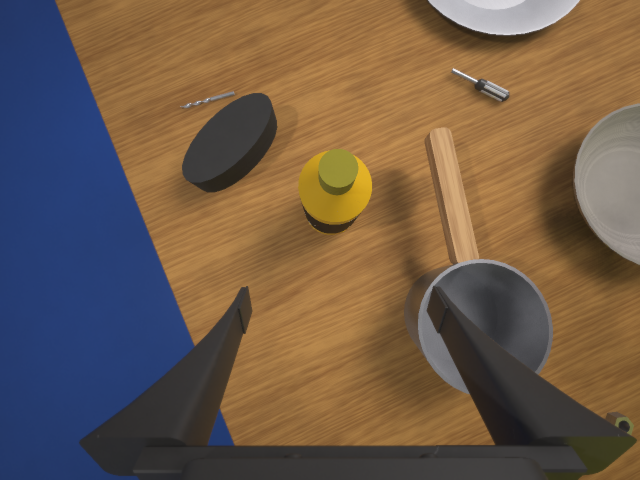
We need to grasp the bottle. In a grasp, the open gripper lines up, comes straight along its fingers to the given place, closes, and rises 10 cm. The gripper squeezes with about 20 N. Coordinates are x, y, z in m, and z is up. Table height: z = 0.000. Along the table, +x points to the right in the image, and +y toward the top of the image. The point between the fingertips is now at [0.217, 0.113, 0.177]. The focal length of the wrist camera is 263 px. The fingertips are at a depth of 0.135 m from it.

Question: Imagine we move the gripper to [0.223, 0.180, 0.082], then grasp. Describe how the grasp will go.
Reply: It's held firmly, and lifts cleanly.

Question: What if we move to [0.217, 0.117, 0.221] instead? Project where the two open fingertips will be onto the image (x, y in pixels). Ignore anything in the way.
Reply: [217, 301] and [480, 301]

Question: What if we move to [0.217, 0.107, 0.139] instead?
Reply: [265, 299] and [405, 299]
